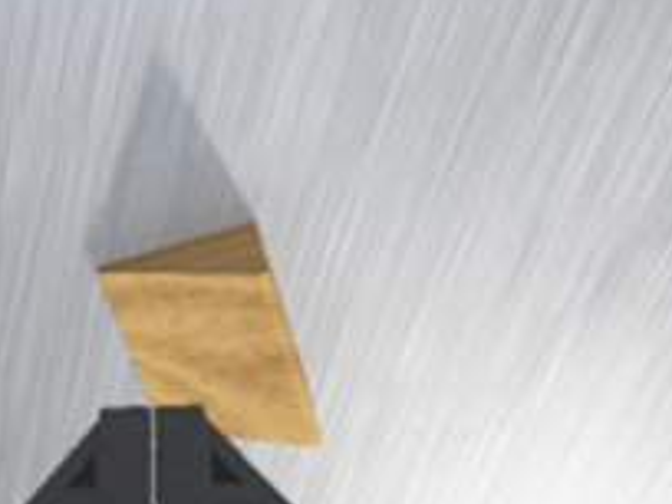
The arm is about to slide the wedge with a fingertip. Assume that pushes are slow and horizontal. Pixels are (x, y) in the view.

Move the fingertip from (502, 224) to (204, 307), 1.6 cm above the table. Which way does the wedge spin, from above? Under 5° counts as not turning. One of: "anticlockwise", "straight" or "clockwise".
anticlockwise

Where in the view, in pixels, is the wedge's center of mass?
(228, 341)

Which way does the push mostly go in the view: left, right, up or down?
left
